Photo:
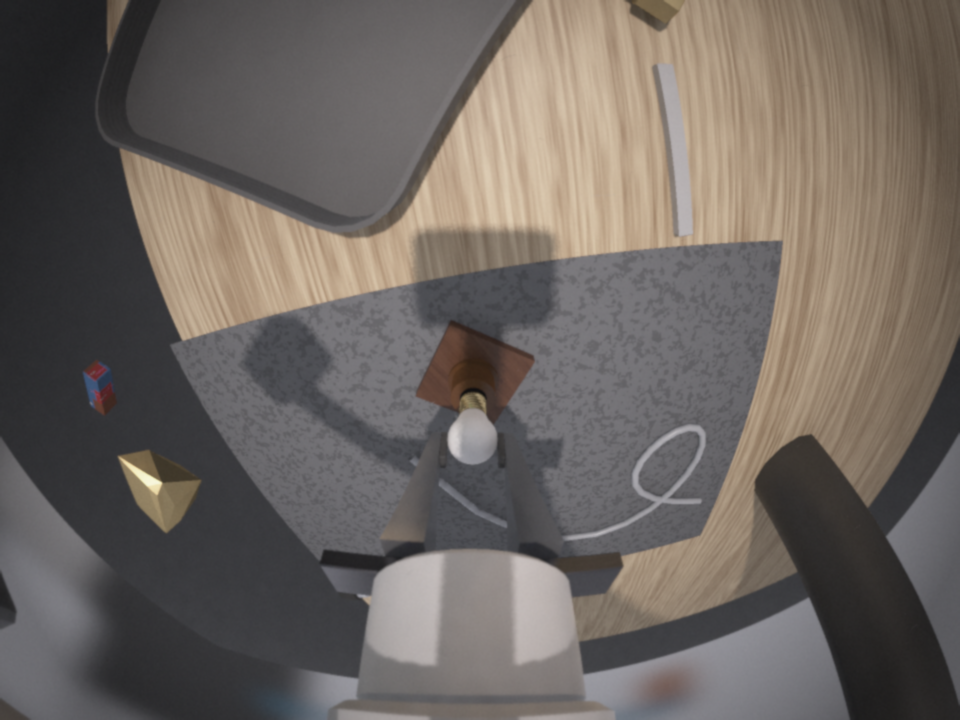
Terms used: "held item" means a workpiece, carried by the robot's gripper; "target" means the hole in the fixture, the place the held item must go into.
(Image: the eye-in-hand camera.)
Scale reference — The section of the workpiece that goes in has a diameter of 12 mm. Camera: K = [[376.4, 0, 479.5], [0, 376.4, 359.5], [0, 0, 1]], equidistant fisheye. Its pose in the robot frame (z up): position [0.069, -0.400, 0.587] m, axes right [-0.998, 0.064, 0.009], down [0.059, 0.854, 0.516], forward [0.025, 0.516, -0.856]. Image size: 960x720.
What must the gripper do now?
It's lined up and straight, so slide it straight in.

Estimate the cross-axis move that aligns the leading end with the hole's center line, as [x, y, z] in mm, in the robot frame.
[-0.1, 0.0, 0.0]

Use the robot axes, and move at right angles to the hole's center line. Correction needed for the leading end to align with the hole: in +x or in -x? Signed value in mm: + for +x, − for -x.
-0.1

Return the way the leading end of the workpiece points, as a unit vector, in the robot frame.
[0.00, 0.00, -1.00]
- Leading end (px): (472, 402)
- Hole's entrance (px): (473, 398)
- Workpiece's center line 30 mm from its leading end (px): (472, 448)
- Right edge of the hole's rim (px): (486, 398)
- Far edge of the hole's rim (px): (473, 409)
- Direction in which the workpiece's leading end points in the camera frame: [-0.01, -0.52, 0.86]
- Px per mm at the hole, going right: 2.2
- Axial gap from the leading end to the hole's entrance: 2.8 mm
